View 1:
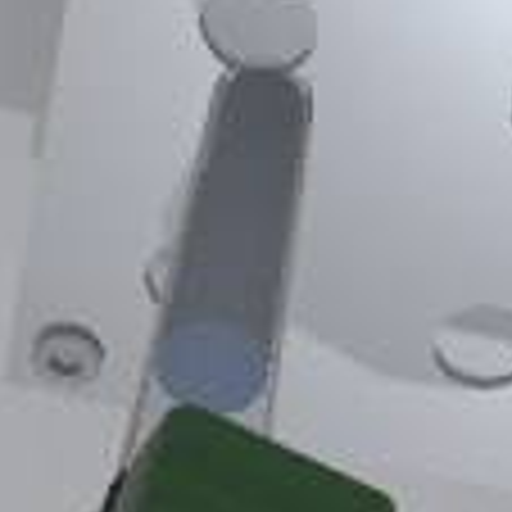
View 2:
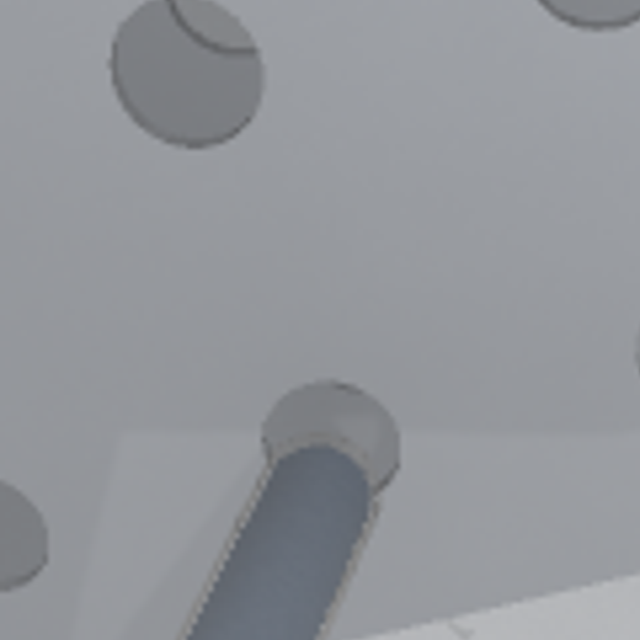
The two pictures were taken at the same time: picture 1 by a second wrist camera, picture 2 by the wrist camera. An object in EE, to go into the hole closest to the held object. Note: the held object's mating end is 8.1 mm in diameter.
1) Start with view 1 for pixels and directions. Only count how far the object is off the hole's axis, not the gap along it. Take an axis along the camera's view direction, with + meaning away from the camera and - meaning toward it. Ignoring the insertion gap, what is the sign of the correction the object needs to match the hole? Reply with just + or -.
-

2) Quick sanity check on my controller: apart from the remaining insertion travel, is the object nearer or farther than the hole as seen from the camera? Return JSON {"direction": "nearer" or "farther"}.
{"direction": "farther"}

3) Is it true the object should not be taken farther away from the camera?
Yes

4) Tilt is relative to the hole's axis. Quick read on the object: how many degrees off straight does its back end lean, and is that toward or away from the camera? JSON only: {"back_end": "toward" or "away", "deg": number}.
{"back_end": "toward", "deg": 6}

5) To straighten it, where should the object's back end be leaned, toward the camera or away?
It should be leaned away from the camera.

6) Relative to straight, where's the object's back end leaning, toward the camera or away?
It's leaning toward the camera.

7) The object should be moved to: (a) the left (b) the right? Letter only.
a

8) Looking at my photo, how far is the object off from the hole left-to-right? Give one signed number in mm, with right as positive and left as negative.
+1.9 mm
